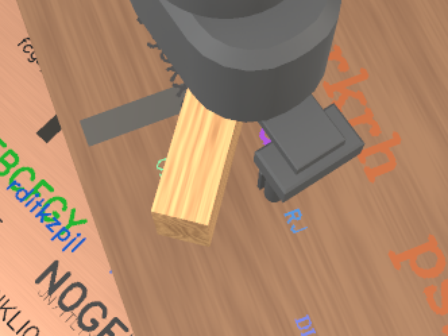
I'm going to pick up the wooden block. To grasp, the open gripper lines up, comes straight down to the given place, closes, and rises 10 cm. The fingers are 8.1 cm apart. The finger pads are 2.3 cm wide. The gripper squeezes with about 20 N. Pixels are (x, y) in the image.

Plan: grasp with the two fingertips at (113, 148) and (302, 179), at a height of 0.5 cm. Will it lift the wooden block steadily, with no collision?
Yes
